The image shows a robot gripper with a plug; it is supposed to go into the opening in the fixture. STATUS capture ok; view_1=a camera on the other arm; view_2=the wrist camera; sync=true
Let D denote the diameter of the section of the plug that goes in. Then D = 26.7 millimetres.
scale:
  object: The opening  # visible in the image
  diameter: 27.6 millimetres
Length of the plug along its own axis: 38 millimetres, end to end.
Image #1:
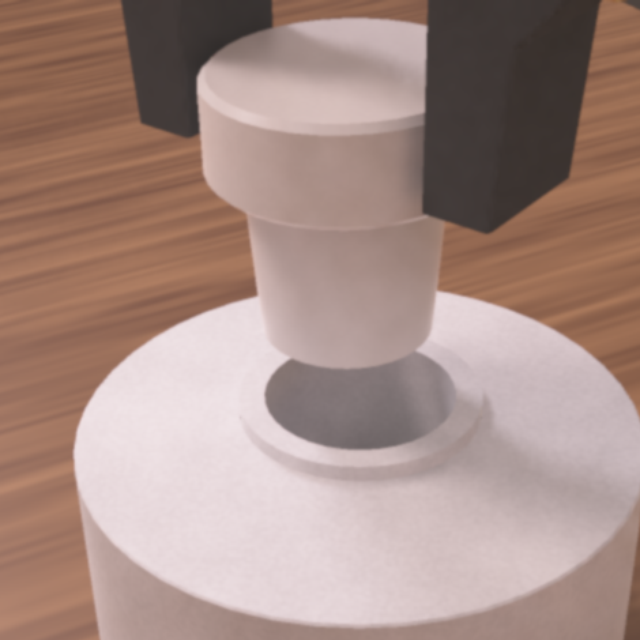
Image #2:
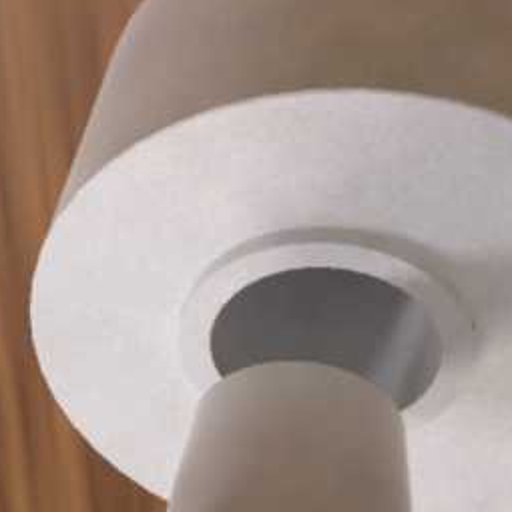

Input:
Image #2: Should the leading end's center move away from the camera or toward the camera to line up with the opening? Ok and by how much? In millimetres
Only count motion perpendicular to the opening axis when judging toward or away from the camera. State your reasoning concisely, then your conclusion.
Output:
Image #2: leading end at [298, 434], opening at [325, 351]
Image #1: leading end at [347, 321], opening at [359, 392]
Let g be the gap along the axis, d the offset away from image #2's camera, and s the offset to the right in image #2
s ≈ -2.3 mm
In image #2 it looks 8.9 mm out along the axis: 0.77 g + 0.64 d + 0.01 s = 8.9
In image #1 it looks 10.0 mm out along the axis: 0.82 g - 0.25 d - 0.51 s = 10.0
Solving: g = 11.0 mm, d = 0.7 mm
Answer: toward, 0.7 mm
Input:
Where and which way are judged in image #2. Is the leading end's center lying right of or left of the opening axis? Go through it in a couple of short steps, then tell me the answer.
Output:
Leading end at [298, 434], opening at [325, 351]
Gap along the axis ≈ 11.0 mm
Pushed straight in, it lands at [306, 353]
Its miss has a component of 19.0 px left
Scale that way ≈ 8.42 px/mm
Offset = 19.0 / 8.42 = 2.3 mm
Answer: left
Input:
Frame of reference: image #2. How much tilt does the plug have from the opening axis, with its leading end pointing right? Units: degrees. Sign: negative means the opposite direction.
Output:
0
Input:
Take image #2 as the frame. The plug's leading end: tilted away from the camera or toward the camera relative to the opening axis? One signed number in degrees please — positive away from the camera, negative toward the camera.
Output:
0
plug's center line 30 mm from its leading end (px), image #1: [345, 123]
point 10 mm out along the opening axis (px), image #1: [359, 333]
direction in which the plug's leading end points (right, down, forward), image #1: [0.05, 0.83, 0.55]
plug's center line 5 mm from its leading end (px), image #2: [294, 475]
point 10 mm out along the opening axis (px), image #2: [320, 424]
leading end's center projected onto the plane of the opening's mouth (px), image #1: [348, 385]
